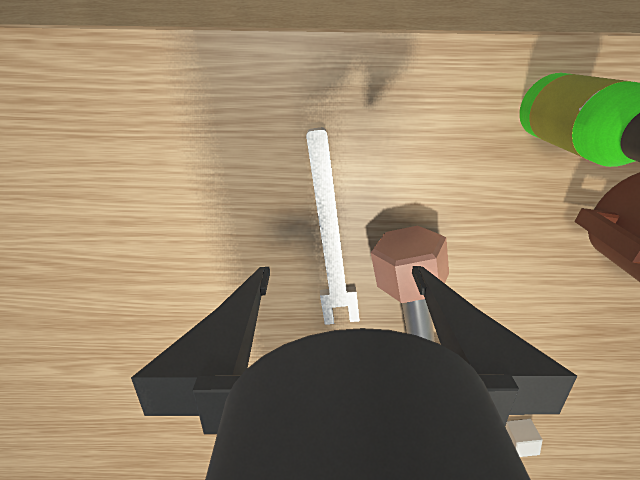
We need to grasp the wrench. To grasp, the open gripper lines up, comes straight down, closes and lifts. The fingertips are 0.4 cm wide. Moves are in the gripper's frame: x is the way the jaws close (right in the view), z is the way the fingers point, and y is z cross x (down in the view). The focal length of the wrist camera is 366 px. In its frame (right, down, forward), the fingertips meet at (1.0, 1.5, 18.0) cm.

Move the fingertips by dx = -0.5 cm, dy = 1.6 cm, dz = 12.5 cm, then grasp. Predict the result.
It's held firmly, and lifts cleanly.

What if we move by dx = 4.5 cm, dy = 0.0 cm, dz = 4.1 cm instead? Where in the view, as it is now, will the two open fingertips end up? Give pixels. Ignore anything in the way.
(354, 231) and (472, 231)

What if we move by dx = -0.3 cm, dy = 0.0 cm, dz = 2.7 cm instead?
(269, 243) and (394, 242)
